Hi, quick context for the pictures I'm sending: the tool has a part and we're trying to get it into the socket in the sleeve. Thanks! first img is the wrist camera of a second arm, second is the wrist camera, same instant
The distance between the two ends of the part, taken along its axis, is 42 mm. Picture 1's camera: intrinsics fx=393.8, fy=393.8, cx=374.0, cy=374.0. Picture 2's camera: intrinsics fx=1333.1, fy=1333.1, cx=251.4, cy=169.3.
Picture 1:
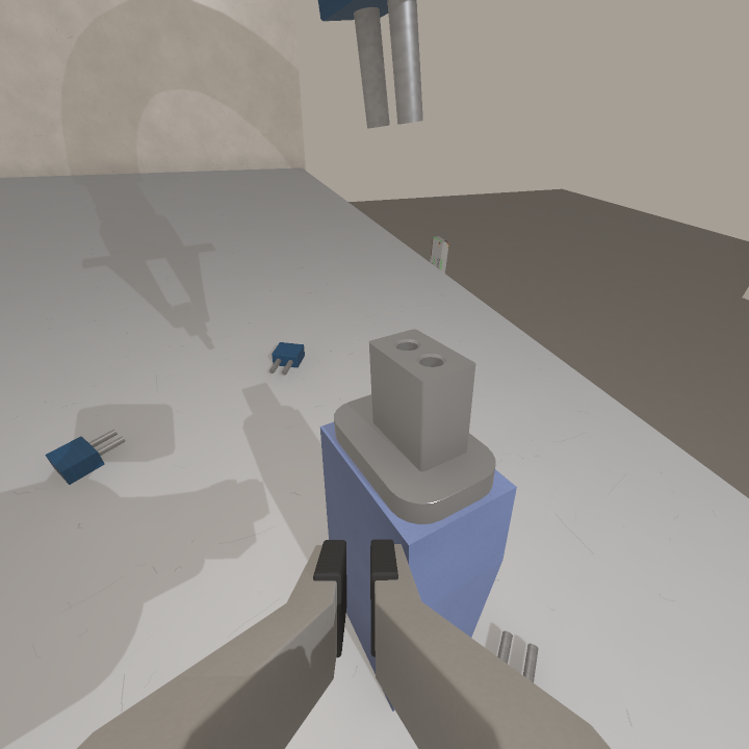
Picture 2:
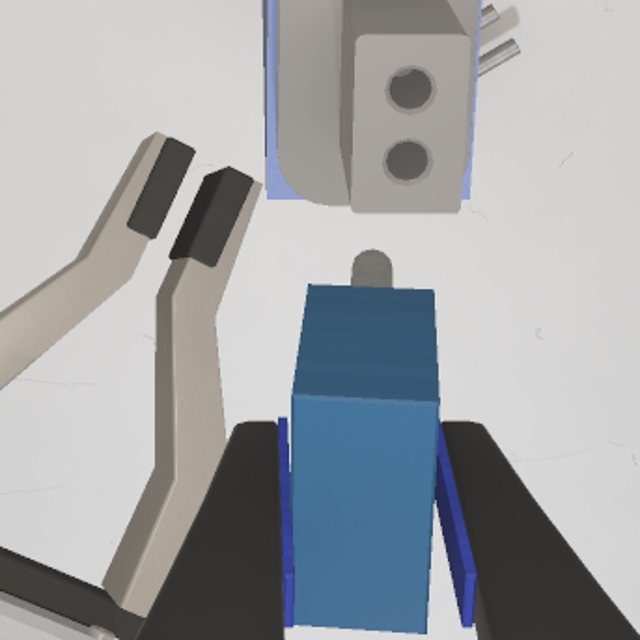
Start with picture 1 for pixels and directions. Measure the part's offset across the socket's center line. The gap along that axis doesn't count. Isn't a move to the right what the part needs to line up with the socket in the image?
Yes

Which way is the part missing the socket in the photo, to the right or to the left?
It's missing it to the left.

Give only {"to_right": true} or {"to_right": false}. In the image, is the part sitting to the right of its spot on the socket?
{"to_right": false}

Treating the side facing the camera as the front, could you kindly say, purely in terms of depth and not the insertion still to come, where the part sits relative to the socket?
In front of it

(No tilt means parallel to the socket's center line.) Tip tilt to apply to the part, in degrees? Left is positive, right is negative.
+5°

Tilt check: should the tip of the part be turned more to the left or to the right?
left

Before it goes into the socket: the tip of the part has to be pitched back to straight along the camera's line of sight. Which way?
Toward the lens
